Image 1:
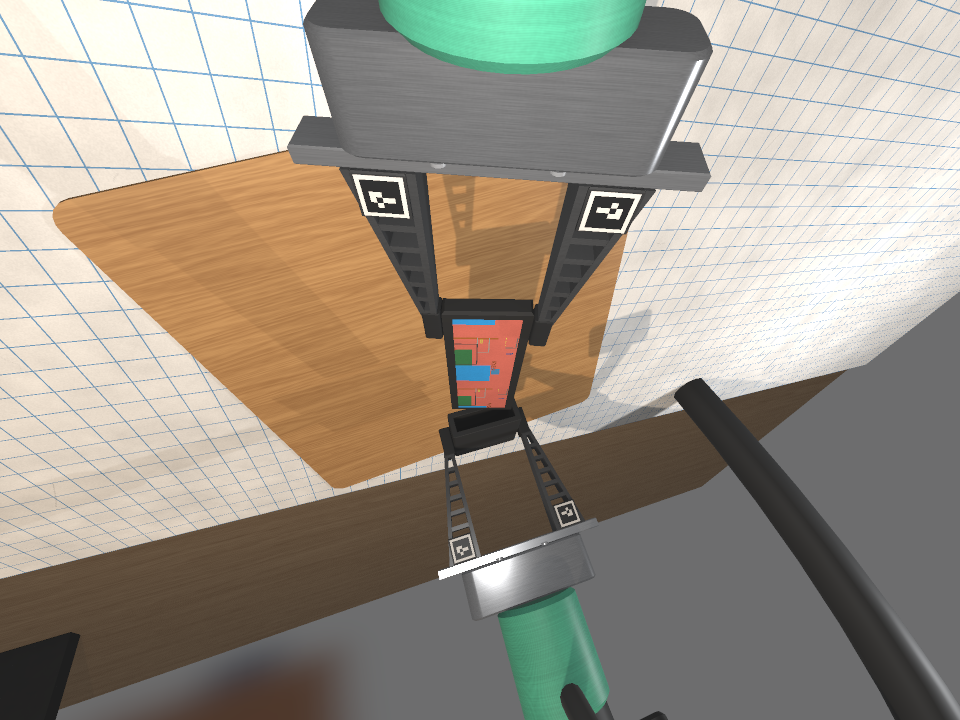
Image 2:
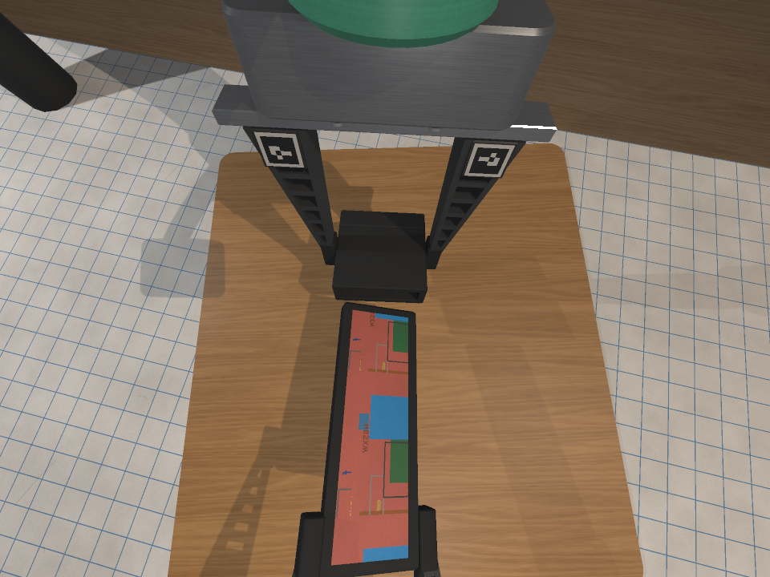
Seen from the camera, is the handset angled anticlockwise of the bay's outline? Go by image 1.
No
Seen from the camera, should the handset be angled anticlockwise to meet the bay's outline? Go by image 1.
Yes
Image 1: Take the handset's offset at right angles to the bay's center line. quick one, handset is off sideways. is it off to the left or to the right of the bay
to the left
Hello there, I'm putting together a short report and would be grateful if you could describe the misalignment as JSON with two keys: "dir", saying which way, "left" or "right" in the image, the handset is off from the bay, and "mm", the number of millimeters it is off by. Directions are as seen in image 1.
{"dir": "left", "mm": 3}
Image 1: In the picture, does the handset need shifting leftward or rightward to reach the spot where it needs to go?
It needs shifting rightward.
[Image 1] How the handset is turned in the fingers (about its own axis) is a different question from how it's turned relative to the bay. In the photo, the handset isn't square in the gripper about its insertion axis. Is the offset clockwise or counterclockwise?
Counterclockwise
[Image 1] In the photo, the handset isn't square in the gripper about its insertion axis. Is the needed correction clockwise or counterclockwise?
Clockwise
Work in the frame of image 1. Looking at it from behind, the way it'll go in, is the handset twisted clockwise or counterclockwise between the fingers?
counterclockwise
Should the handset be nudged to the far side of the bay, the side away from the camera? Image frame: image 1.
No
